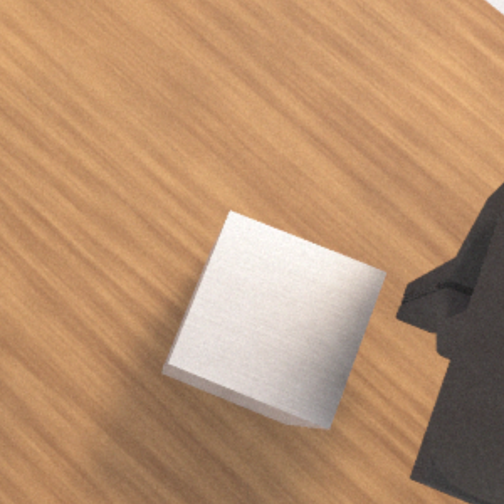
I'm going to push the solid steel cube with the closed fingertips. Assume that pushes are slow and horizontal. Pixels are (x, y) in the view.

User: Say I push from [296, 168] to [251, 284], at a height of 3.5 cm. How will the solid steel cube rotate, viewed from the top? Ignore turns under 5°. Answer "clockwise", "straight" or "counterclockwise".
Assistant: counterclockwise

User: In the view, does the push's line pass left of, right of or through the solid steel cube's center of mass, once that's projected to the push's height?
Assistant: Left of it

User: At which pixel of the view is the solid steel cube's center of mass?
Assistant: [260, 328]

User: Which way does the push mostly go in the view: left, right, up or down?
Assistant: down
